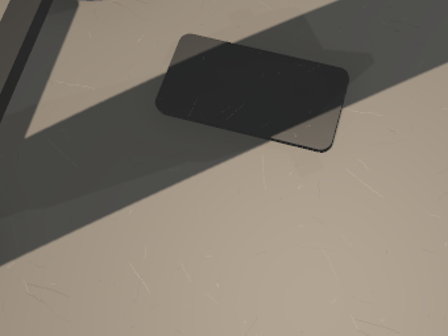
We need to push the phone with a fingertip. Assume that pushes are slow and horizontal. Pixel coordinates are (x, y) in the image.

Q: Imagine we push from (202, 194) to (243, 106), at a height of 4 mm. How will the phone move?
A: It slides along with almost no turn.
